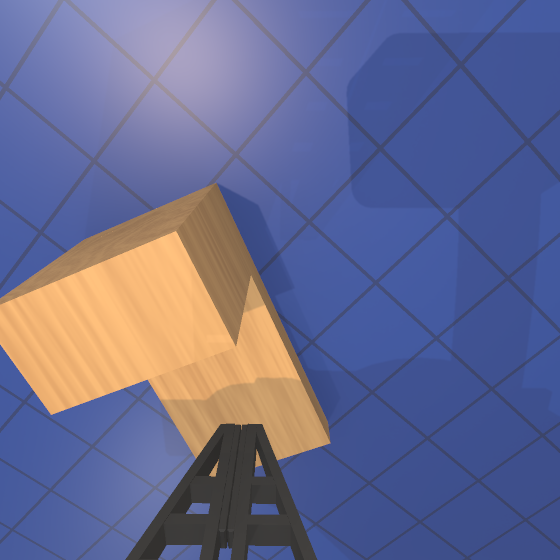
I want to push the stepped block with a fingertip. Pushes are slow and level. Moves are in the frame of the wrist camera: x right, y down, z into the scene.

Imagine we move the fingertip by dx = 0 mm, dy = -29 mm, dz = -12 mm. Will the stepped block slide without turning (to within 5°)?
No

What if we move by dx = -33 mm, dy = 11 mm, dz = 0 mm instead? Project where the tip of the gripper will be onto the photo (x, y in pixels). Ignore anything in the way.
(92, 480)
